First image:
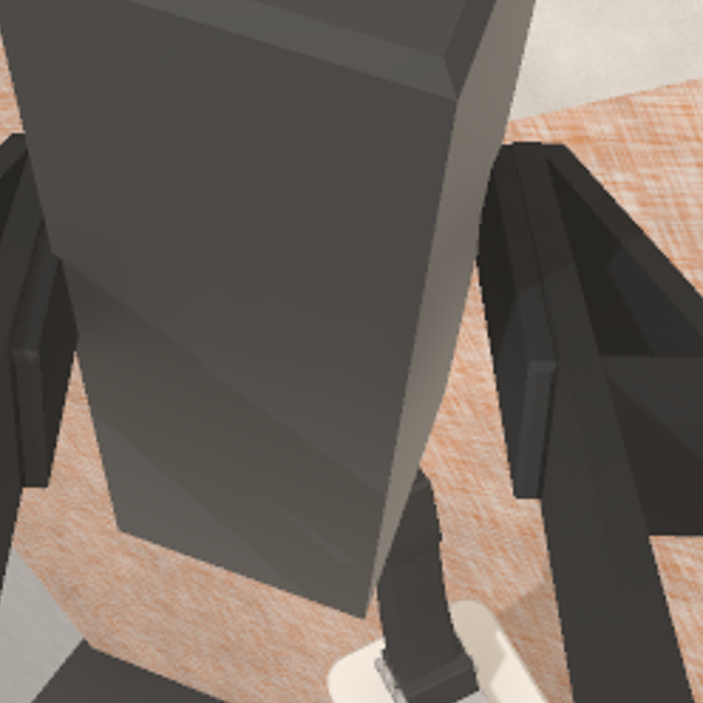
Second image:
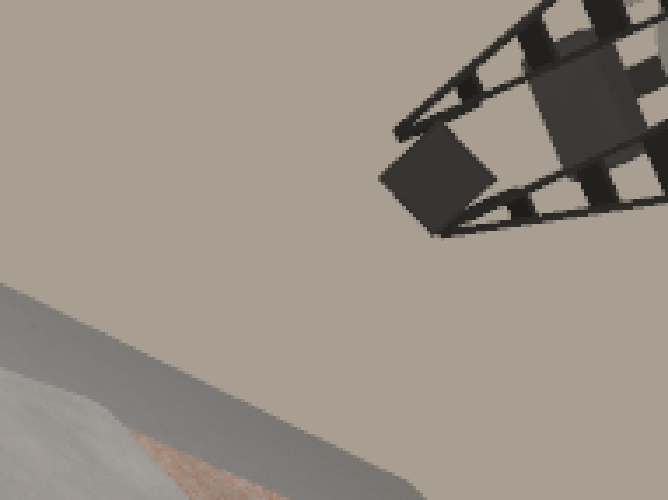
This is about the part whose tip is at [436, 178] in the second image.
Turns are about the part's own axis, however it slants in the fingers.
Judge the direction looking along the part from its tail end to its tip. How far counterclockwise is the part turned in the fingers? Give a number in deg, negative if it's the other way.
-19

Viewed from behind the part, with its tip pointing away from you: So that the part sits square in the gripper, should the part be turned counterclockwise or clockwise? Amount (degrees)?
19° counterclockwise
